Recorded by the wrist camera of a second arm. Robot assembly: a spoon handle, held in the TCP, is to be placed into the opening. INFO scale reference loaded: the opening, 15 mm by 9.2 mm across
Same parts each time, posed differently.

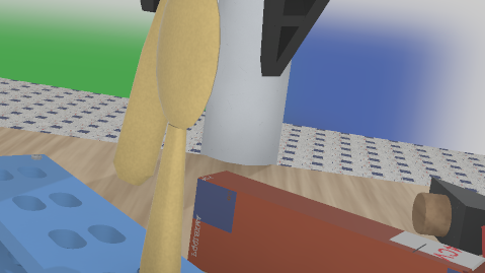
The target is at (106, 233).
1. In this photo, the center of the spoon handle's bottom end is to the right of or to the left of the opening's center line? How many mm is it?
5.2 mm right

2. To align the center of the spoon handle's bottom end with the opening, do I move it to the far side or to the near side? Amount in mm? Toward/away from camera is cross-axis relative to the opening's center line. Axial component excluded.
4.3 mm to the far side
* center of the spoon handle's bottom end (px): (129, 180)
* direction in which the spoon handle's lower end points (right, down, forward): [-0.26, 0.96, 0.12]

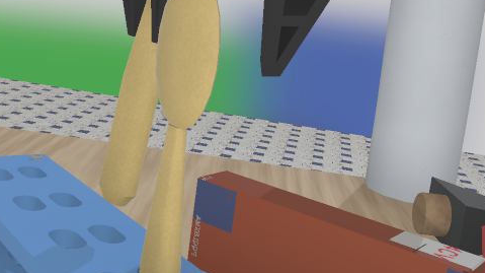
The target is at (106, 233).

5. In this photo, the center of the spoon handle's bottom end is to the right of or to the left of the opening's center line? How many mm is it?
1.4 mm right

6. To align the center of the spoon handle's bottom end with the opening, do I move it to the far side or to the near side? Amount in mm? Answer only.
0.9 mm to the near side
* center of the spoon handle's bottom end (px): (114, 201)
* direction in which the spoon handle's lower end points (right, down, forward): [-0.23, 0.97, 0.10]

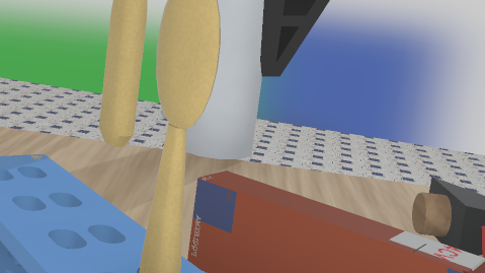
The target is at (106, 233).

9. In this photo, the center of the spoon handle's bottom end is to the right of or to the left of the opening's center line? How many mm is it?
0.5 mm left

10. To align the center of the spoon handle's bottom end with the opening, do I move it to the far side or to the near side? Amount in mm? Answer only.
0.3 mm to the far side
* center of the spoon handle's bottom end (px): (114, 143)
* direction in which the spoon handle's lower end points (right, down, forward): [-0.12, 0.98, 0.14]

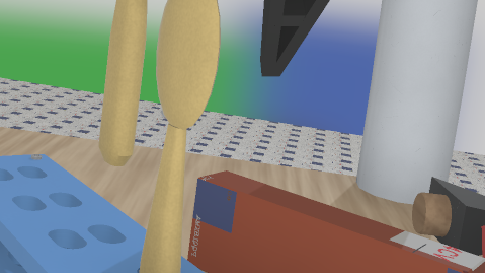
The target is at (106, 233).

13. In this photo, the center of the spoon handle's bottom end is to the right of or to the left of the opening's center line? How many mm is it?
0.0 mm

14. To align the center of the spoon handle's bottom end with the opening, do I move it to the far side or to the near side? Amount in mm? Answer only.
0.0 mm
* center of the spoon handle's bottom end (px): (114, 162)
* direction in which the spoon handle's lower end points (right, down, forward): [-0.12, 0.98, 0.14]

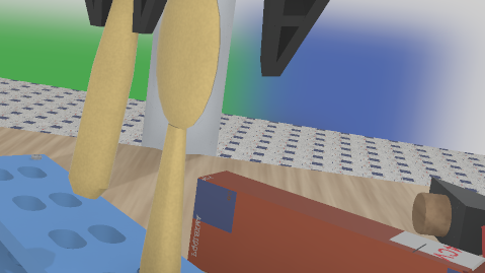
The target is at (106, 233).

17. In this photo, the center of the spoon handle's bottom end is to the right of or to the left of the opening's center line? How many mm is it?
7.6 mm left

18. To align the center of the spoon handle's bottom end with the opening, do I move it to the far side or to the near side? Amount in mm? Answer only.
2.1 mm to the far side
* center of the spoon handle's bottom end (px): (85, 195)
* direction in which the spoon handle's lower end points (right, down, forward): [-0.22, 0.98, 0.02]

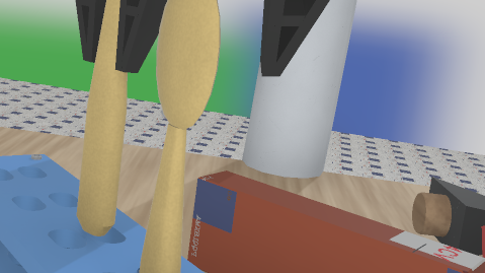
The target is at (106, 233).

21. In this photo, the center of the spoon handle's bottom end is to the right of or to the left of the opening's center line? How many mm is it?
3.8 mm left

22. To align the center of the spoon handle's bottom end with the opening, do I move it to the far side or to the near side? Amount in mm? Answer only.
1.7 mm to the far side
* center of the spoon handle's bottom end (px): (94, 231)
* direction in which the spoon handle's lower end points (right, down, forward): [-0.12, 0.98, 0.14]

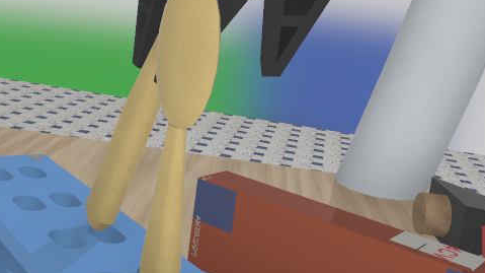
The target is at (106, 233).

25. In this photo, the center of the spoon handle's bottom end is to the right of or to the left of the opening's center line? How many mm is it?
3.7 mm left

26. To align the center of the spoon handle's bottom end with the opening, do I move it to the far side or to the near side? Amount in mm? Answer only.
4.9 mm to the near side
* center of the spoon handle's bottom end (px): (95, 223)
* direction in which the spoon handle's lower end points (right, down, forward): [-0.37, 0.91, 0.19]

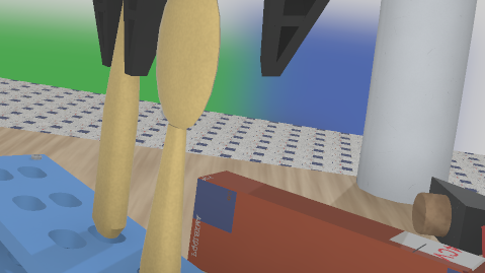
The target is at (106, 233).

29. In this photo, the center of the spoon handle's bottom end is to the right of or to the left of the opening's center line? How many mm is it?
0.3 mm right

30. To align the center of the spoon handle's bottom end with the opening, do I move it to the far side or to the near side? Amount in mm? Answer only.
0.2 mm to the near side
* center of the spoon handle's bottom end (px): (107, 233)
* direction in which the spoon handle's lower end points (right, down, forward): [-0.12, 0.98, 0.14]
